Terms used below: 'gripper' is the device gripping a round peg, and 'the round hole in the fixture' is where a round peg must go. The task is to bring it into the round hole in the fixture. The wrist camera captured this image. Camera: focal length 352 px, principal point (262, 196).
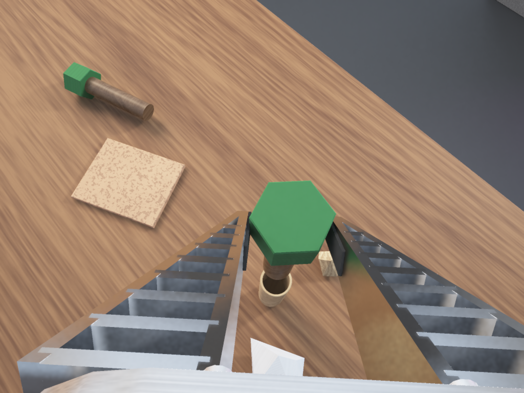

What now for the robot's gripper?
Shift the round peg 0.6 mm right and 5.4 mm toward the bottom of the picture. Then guide it straight in.
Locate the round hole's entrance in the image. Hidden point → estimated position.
(276, 280)
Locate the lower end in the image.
(277, 265)
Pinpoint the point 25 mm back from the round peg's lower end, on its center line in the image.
(280, 256)
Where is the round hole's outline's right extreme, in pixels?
(289, 280)
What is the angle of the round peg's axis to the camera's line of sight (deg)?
12
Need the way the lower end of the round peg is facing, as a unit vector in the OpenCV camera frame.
[-0.02, 0.38, 0.92]
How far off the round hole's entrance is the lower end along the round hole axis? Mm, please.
Can't tell exactly from nearly end-on: about 1 to 27 mm. A look from the side would settle it.
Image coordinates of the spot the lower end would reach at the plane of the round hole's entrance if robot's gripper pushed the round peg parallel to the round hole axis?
(275, 272)
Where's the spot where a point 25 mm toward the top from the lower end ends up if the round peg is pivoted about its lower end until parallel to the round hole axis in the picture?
(280, 256)
